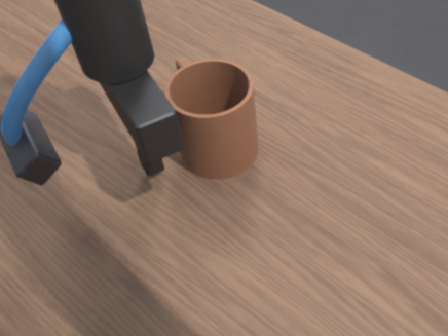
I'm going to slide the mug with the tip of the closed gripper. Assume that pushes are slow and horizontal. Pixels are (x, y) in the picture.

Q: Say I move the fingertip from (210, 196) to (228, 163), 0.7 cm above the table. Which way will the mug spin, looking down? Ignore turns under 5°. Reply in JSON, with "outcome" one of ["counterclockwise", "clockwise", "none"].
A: {"outcome": "counterclockwise"}
